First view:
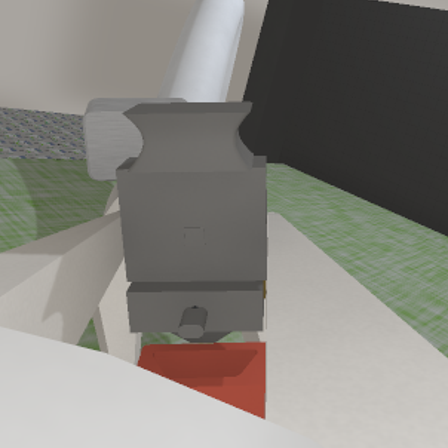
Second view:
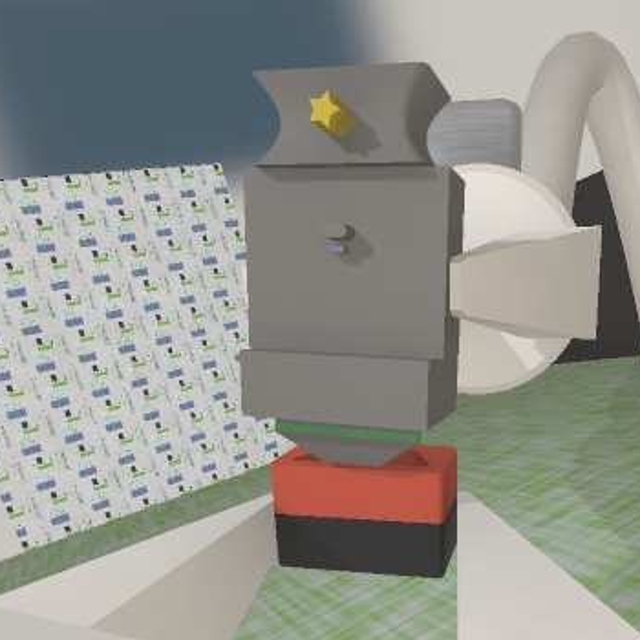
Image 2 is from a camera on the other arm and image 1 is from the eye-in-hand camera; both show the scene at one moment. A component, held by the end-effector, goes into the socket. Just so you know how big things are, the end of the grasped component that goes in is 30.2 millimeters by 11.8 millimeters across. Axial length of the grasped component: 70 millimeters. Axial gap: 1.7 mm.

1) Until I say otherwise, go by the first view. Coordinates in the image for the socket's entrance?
[204, 363]
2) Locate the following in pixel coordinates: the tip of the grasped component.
[204, 337]
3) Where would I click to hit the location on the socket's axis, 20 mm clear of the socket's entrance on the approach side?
[203, 299]
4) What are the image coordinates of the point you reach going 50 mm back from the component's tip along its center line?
[195, 181]
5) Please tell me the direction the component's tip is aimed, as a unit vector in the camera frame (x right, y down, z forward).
[0.01, 0.97, 0.26]
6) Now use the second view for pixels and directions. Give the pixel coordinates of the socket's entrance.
[367, 455]
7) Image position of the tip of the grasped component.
[355, 461]
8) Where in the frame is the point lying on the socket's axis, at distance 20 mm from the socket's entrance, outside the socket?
[363, 366]
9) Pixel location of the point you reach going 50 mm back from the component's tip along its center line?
[355, 205]
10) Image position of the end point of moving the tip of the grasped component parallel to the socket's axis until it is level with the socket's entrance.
[355, 469]
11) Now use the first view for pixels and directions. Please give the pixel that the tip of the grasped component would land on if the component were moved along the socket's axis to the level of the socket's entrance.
[204, 342]
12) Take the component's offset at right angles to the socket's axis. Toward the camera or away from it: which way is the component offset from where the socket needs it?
Away
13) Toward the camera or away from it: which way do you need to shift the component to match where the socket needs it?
Toward
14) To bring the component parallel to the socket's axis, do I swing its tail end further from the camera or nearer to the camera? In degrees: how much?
further, 3°
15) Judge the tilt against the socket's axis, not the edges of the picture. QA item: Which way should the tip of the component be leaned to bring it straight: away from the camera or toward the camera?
The tip should be leaned 3° toward the camera.
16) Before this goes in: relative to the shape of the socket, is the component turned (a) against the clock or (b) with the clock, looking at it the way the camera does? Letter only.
b
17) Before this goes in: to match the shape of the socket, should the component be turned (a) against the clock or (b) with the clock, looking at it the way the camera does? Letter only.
a
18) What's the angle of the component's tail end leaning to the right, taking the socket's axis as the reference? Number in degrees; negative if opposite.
-2
